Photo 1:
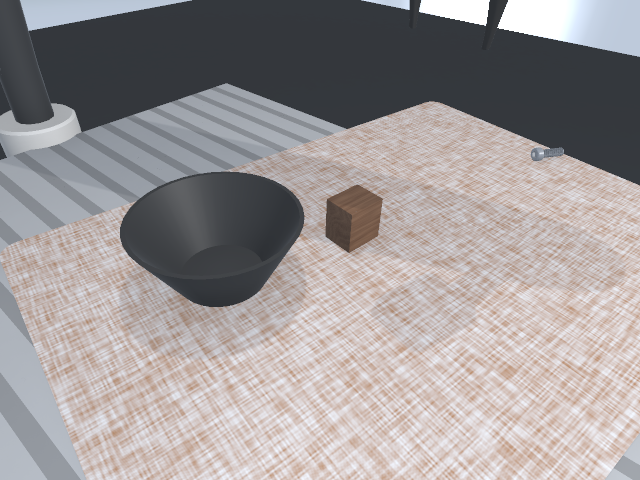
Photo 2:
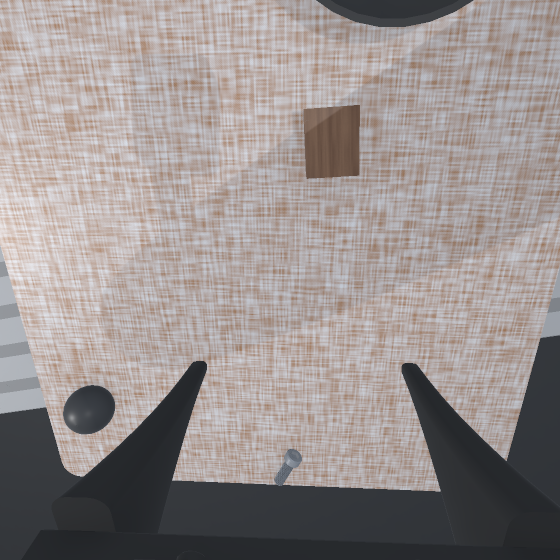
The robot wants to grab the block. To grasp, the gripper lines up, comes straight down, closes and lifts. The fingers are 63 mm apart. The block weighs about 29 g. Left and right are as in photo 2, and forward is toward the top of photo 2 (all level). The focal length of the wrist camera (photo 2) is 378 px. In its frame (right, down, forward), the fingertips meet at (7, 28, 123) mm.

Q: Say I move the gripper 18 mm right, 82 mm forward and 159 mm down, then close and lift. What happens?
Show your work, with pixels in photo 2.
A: Open fingertips: (283, 116) and (383, 113)
Their height above the table: 9 mm
Way in: clear.
The fingers overlap it by 32 mm from their tips.
Width at the pads: 30 mm
Once gripped, the pads press on it head-on.
Weight: about 29 g
Center of mass: (329, 142), 17 mm horizontally from the middle of where it's gripped
The pads can hold that.
Answer: It's held firmly, and lifts cleanly.

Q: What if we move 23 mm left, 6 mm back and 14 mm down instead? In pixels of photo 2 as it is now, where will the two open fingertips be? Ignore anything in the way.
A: (155, 356) and (326, 358)

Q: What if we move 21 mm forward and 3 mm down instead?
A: (204, 303) and (407, 303)

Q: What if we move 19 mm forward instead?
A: (202, 314) and (408, 314)

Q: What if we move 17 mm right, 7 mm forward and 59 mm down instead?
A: (270, 282) and (408, 281)

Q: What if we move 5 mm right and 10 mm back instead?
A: (224, 392) and (414, 394)

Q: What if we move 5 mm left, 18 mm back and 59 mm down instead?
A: (227, 328) and (356, 329)
